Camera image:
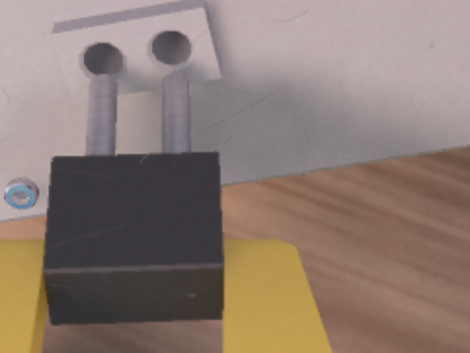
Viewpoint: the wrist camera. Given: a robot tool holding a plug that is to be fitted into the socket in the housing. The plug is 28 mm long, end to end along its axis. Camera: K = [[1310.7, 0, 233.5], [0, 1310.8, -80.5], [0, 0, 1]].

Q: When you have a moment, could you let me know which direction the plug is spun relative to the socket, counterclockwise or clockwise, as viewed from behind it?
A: Clockwise
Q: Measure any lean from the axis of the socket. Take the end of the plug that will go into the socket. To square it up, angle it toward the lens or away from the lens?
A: Away from the lens
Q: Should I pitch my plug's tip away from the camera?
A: Yes.
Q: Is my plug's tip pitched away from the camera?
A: No.
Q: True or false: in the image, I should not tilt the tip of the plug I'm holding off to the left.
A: True
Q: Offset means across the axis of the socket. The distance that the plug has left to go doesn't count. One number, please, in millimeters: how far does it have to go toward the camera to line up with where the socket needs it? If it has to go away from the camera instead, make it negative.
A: +1.7 mm
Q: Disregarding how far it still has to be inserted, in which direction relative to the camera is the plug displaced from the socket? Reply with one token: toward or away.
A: away
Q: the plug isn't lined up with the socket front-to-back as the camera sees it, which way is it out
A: back, away from the camera
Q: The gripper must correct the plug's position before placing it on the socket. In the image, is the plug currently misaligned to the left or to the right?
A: To the right
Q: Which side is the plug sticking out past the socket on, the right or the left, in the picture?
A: right
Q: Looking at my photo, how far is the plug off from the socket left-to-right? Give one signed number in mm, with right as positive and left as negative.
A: +0.7 mm
